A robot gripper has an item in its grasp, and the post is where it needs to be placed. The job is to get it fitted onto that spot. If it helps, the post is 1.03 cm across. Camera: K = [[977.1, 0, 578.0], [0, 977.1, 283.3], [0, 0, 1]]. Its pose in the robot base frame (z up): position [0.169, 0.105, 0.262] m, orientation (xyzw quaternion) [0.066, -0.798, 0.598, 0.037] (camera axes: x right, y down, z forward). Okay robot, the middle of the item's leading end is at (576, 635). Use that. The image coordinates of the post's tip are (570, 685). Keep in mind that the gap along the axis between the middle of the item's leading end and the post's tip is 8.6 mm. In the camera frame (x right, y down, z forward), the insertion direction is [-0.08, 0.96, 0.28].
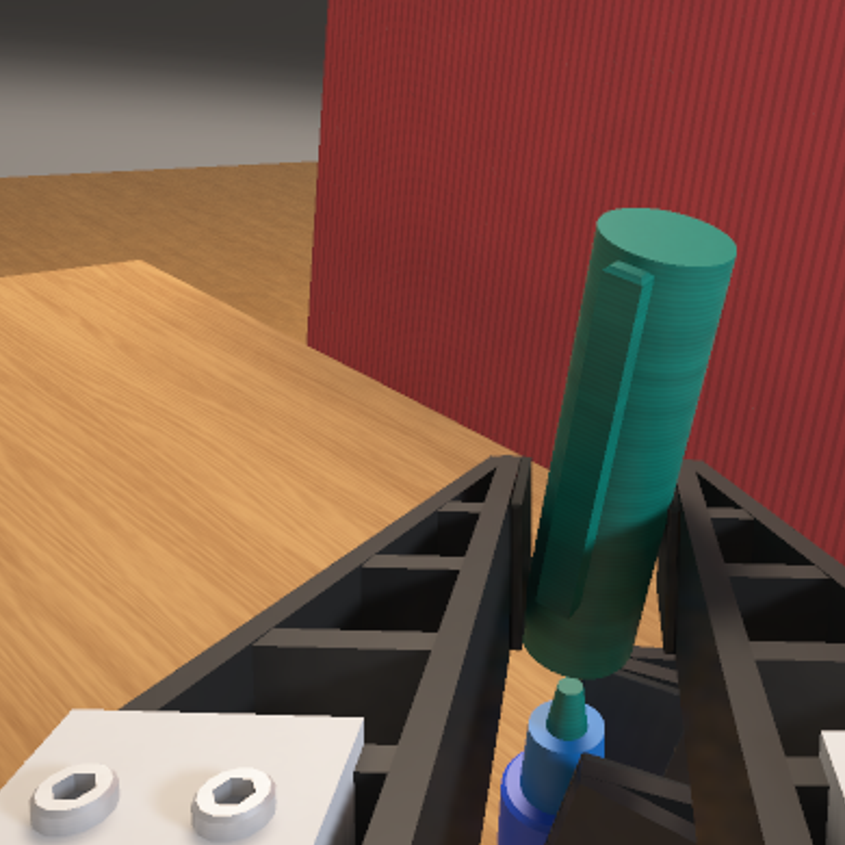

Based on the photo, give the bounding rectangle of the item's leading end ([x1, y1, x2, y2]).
[519, 593, 632, 681]
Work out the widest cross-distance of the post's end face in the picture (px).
26
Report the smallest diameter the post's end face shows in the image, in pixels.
17
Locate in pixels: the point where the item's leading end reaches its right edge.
(632, 645)
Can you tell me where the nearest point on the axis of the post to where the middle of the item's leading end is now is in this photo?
(575, 623)
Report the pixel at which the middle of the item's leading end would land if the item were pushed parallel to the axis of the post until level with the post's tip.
(570, 698)
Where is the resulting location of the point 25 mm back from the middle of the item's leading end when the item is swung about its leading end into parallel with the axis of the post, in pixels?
(594, 435)
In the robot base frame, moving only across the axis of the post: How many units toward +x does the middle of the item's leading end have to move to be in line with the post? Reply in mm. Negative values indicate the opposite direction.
0.2
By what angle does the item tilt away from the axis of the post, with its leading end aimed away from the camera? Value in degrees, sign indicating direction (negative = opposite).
9
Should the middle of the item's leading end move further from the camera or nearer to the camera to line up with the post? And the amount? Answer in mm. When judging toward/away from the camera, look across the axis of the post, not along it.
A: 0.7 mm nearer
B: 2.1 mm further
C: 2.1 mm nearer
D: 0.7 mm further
B
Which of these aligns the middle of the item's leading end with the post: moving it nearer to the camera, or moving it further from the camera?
further
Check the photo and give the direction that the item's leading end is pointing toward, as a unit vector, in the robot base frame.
[0.04, -0.15, -0.99]
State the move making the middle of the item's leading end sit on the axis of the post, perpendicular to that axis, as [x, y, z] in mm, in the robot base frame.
[0.2, -2.1, 0.0]
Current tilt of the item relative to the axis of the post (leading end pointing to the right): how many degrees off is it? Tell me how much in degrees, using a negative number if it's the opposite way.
-6
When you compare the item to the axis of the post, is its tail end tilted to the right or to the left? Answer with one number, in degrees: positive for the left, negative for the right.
-6
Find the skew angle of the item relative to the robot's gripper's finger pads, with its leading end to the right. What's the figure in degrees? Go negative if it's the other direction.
-9
